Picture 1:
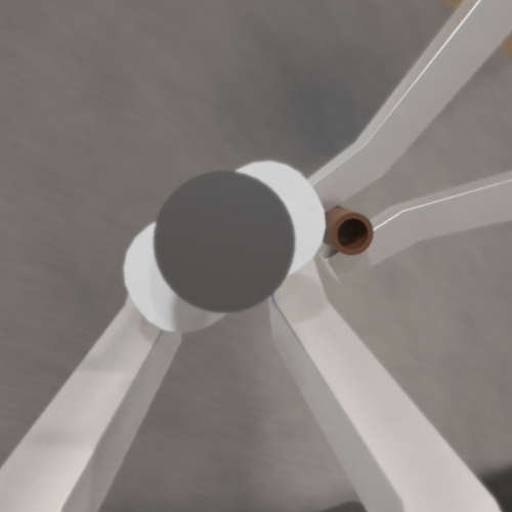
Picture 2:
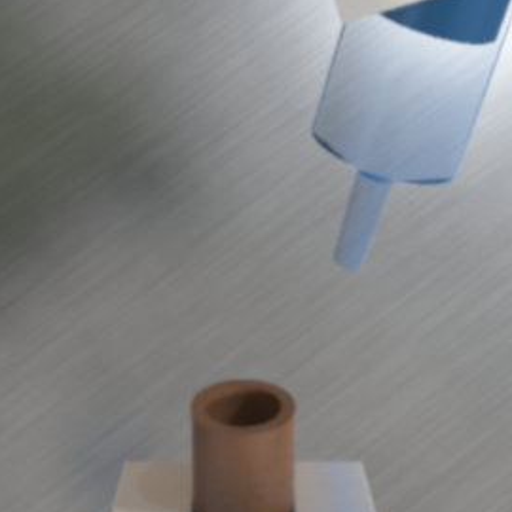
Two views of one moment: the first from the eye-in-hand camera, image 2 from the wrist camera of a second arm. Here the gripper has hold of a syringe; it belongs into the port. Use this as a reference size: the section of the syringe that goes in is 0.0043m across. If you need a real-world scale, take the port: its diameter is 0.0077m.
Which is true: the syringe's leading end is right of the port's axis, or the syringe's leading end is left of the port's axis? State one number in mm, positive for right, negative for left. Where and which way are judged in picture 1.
-31.3
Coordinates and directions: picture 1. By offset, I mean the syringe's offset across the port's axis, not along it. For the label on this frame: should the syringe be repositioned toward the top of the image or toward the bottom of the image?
Top
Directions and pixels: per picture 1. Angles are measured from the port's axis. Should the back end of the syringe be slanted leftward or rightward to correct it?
It should be slanted rightward.
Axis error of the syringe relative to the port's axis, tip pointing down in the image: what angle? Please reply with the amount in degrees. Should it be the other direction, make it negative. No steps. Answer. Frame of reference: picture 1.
12
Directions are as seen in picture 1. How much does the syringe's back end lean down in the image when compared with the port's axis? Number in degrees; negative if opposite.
-12
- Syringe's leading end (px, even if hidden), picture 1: (225, 261)
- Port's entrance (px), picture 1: (352, 234)
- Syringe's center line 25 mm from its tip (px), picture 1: (224, 257)
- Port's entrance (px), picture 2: (243, 406)
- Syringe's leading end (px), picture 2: (346, 261)
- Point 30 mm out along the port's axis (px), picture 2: (243, 115)
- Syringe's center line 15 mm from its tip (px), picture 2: (387, 139)
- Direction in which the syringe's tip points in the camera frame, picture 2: [-0.26, 0.79, 0.56]
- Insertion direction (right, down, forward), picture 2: [0.00, 0.80, 0.60]
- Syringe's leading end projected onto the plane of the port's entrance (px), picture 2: (346, 267)
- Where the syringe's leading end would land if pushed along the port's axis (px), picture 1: (224, 261)
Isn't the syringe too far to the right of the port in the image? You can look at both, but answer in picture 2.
Yes
